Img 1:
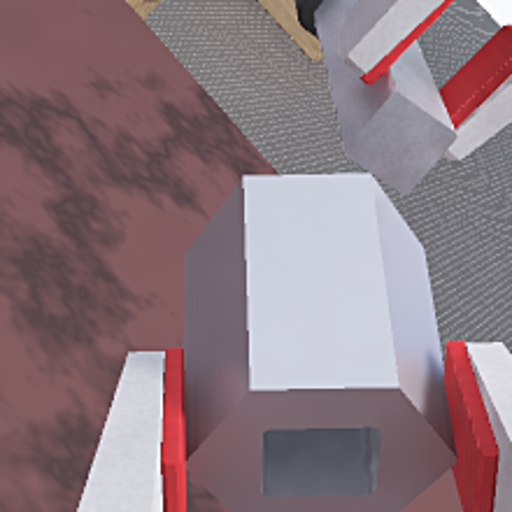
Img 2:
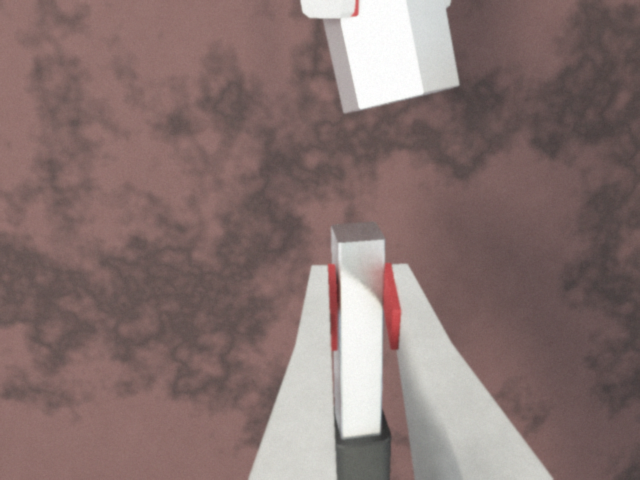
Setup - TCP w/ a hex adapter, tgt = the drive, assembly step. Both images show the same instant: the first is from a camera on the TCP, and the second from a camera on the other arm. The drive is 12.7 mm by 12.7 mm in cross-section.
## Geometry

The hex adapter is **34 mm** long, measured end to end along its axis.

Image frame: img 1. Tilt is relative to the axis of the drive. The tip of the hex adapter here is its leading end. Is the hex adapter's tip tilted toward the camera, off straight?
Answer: Yes.
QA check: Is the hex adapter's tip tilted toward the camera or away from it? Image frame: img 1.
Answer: The tip is tilted 17° toward the camera.
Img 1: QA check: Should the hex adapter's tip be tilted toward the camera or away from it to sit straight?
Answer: The tip should be tilted 17° away from the camera.
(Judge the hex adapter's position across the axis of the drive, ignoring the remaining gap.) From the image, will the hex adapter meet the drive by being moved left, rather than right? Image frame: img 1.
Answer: No
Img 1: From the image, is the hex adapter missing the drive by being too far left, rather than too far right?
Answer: Yes
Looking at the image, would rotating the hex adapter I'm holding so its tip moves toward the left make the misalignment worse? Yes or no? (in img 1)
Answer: No
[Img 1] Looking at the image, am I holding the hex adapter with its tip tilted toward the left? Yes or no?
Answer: No
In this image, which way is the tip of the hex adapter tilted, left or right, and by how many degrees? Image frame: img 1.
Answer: Right, 4 degrees
